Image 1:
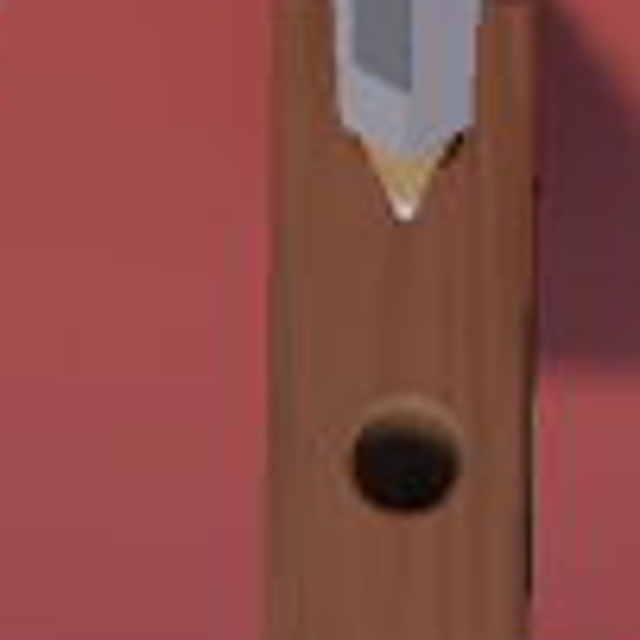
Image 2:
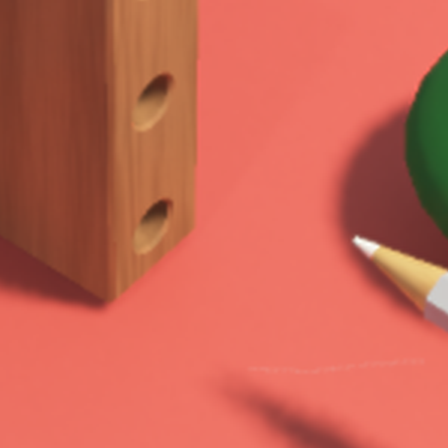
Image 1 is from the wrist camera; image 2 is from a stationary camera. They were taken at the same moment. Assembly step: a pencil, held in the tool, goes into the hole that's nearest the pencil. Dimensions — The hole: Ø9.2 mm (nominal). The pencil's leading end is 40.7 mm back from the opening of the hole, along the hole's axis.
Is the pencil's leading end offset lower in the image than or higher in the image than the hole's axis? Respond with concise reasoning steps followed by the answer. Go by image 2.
Leading end at [355, 240], hole at [153, 102]
Gap along the axis ≈ 40.7 mm
Pushed straight in, it lands at [153, 120]
Its miss has a component of 15.8 px toward the bottom of the picture
Scale that way ≈ 6.28 px/mm
Offset = 15.8 / 6.28 = 2.5 mm
So: lower
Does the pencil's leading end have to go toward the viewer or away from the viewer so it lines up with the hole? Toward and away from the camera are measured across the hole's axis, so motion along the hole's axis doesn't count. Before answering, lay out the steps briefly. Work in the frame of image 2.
Image 2: leading end at [355, 240], hole at [153, 102]
Image 1: leading end at [405, 213], hole at [406, 457]
Let g be the gap along the axis, d the offset away from image 2's camera, and s the offset downward in image 2
s ≈ 2.5 mm
In image 2 it looks 37.9 mm out along the axis: 0.89 g + 0.45 d = 37.9
In image 1 it looks 15.6 mm out along the axis: 0.28 g + 0.78 d + 0.56 s = 15.6
Solving: g = 40.8 mm, d = 3.6 mm
So: toward
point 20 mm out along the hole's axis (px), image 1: [405, 379]
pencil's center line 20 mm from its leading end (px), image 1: [405, 56]
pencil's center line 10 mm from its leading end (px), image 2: [406, 272]
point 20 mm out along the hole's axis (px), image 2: [251, 159]
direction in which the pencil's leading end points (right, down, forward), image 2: [-0.80, -0.45, 0.41]
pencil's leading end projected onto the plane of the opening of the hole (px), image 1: [406, 407]
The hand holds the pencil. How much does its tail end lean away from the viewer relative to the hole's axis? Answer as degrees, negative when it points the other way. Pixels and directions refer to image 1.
2
